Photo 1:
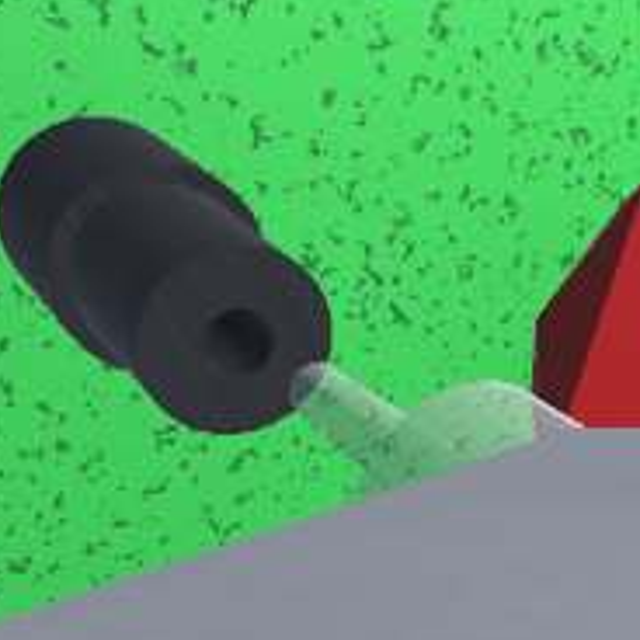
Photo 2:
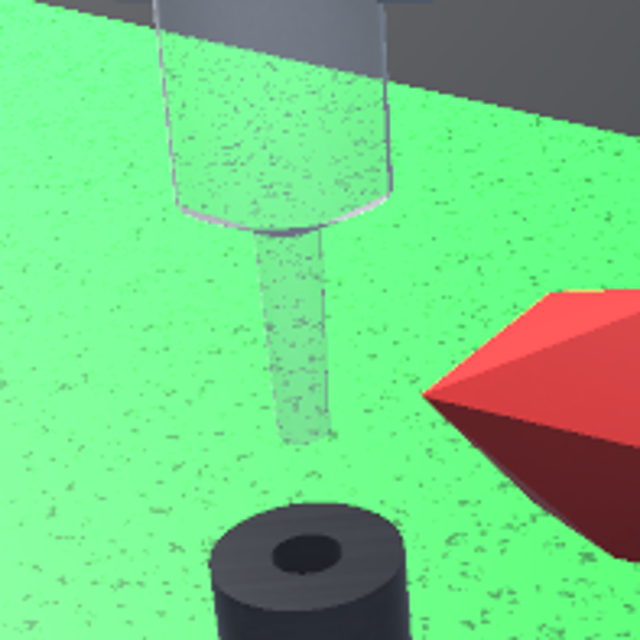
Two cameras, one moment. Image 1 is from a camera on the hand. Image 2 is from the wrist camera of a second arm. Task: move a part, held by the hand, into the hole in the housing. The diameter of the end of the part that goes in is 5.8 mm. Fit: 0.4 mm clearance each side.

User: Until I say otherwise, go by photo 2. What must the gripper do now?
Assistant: Swing the part's rear end 4° toward the camera, pivoting on its tip. Shift the part 0.0009 m left and 0.0019 m toward the camera. Then slide it straight in.
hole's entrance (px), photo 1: [239, 343]
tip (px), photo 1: [314, 388]
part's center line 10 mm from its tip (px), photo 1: [374, 433]
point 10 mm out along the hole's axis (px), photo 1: [283, 384]
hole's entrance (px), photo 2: [307, 553]
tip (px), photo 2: [303, 433]
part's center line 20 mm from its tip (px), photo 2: [286, 220]
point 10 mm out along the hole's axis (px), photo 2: [297, 460]
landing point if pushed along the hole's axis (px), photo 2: [315, 542]
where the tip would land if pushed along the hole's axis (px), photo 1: [261, 341]
